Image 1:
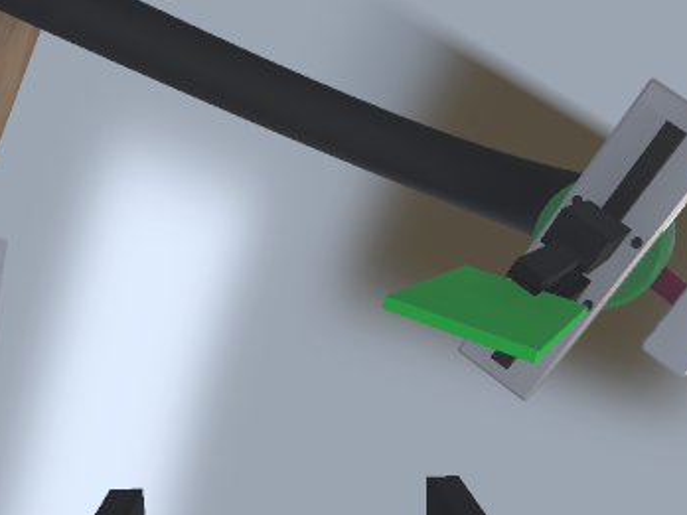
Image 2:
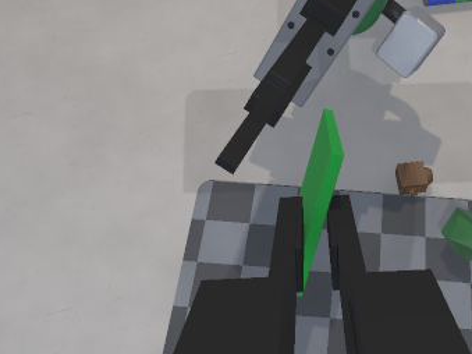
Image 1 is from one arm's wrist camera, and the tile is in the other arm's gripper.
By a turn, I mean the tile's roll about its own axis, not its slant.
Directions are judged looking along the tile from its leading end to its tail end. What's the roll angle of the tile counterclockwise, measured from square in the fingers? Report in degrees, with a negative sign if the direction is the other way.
18

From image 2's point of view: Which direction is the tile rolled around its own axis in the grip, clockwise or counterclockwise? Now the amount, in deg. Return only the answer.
clockwise, 18 degrees

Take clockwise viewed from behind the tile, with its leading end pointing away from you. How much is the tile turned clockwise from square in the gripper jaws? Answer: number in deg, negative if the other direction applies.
18

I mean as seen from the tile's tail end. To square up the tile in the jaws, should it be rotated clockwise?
no

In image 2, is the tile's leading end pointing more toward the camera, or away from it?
away
